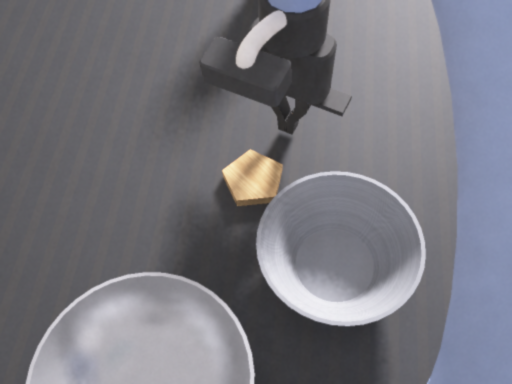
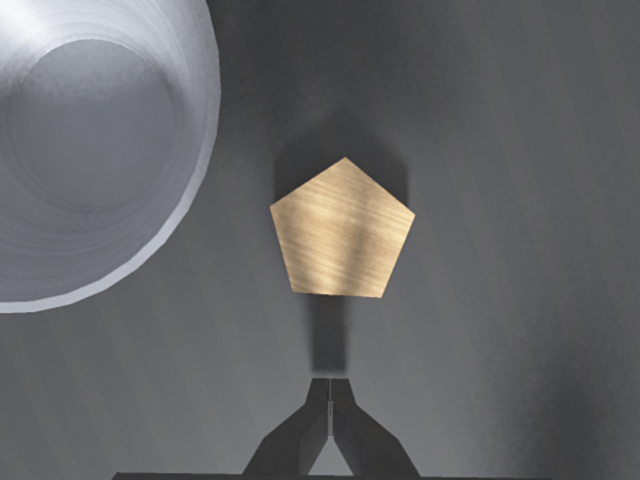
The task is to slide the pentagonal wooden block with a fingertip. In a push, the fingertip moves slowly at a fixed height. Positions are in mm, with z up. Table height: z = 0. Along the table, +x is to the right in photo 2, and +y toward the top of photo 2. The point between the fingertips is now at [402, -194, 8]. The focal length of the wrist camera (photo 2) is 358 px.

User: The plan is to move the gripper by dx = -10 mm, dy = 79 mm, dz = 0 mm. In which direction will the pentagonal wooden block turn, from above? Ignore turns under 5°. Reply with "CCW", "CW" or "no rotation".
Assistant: CW

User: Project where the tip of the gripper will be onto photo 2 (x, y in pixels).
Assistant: [308, 222]

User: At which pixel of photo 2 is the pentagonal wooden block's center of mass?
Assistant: [340, 233]
